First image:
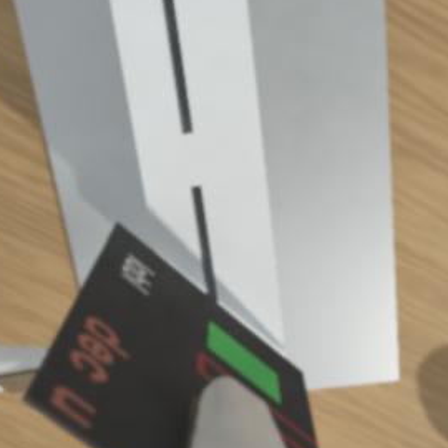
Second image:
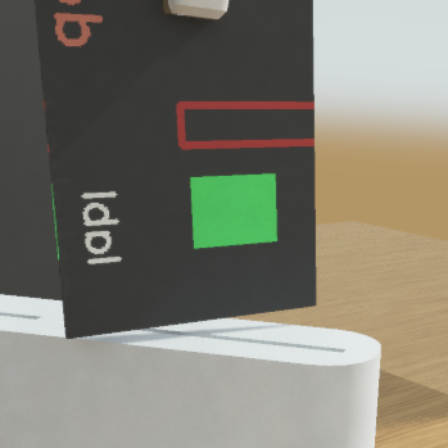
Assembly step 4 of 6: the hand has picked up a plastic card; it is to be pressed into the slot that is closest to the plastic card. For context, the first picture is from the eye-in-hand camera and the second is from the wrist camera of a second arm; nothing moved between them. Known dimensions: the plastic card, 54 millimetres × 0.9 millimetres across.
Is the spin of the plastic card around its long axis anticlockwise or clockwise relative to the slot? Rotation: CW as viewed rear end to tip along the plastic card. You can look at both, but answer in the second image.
anticlockwise

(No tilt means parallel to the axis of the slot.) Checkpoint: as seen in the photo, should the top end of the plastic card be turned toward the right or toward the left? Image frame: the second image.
right

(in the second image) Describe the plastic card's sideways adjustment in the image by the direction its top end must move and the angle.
Right, 3°

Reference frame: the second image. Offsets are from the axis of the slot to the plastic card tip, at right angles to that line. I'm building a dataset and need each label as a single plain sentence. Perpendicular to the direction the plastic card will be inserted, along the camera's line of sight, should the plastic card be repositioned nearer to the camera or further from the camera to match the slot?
It should be repositioned nearer to the camera.

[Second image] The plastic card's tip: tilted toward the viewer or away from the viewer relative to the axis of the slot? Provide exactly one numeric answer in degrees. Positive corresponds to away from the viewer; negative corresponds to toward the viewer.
-2
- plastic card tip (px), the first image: (212, 300)
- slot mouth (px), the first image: (213, 306)
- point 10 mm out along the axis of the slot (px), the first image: (212, 324)
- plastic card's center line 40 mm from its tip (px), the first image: (208, 374)
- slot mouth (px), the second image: (212, 336)
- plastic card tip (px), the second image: (200, 321)
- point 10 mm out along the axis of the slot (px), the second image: (212, 289)
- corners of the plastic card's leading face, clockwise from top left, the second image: (72, 337), (309, 306), (311, 306), (74, 338)
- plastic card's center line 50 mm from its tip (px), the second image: (188, 65)
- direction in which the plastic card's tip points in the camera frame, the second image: [0.00, 0.96, 0.27]
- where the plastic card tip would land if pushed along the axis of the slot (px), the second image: (200, 335)
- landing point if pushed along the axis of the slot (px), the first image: (212, 295)
